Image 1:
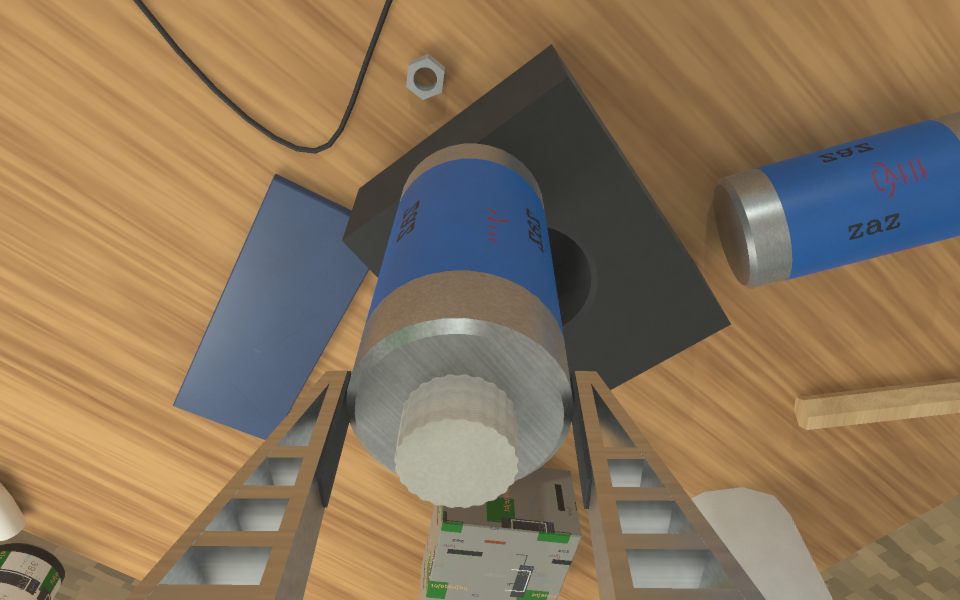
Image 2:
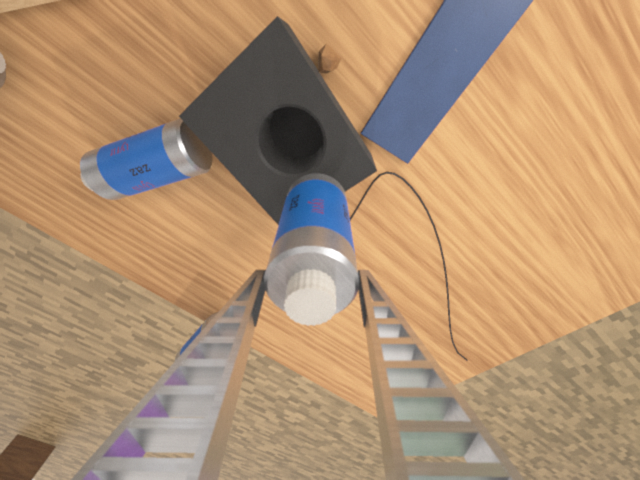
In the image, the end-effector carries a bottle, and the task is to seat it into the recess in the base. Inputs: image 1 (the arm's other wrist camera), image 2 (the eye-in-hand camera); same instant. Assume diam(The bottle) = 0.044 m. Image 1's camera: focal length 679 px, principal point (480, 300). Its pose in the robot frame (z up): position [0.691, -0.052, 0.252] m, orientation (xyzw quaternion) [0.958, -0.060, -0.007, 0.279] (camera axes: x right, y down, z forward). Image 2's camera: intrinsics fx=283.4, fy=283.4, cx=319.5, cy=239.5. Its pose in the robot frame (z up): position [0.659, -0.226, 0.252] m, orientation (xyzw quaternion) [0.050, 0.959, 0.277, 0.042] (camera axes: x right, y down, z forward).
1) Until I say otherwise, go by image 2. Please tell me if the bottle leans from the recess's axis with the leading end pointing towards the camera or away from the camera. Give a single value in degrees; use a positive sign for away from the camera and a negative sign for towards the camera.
1
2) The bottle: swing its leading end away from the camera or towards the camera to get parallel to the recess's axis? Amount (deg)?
Towards, 1°
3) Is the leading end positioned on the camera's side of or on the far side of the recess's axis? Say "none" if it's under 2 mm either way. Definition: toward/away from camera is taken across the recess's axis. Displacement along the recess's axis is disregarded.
Far side
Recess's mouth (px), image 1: (526, 287)
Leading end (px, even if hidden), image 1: (472, 210)
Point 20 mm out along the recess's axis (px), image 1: (530, 318)
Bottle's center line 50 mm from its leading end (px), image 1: (466, 296)
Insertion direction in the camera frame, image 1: [-0.02, -0.54, 0.84]
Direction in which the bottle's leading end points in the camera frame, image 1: [0.02, -0.54, 0.84]
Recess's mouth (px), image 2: (290, 143)
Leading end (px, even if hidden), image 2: (316, 201)
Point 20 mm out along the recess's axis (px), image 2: (286, 150)
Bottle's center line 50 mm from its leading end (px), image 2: (314, 237)
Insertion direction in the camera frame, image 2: [0.05, -0.54, 0.84]
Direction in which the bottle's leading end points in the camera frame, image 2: [0.02, -0.54, 0.84]
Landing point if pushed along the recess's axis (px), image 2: (317, 192)
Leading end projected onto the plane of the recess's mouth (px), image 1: (471, 189)
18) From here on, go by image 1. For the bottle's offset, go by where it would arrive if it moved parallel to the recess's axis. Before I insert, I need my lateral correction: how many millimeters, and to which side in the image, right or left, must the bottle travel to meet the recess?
15.4 mm, right
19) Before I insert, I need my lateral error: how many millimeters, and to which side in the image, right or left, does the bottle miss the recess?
15.4 mm, left
